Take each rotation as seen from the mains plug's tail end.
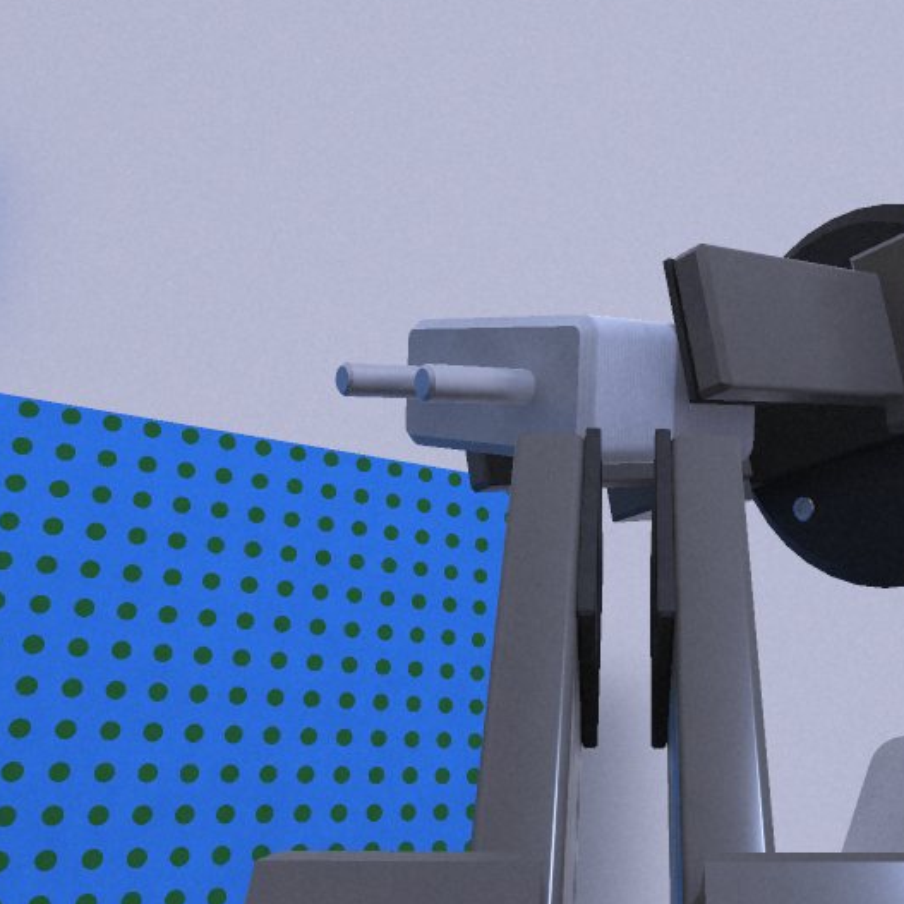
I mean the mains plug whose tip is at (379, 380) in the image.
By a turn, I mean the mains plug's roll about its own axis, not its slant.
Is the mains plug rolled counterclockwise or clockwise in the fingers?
counterclockwise
